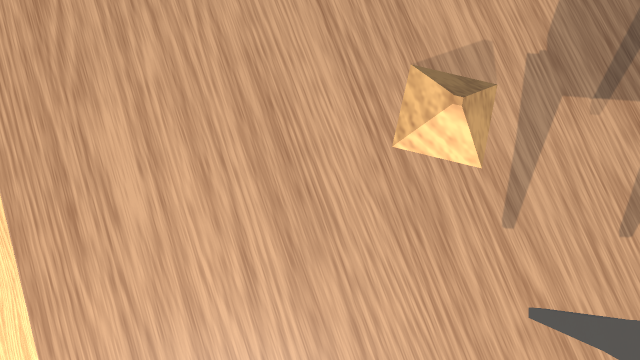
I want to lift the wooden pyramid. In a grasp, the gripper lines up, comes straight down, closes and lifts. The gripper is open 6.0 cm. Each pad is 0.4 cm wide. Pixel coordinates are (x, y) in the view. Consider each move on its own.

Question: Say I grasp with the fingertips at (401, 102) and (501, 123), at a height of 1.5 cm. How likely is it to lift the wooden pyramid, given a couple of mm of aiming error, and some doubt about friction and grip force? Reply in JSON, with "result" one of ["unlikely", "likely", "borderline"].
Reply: {"result": "unlikely"}

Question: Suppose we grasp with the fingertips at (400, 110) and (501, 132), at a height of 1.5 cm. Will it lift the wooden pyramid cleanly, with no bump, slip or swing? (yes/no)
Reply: no
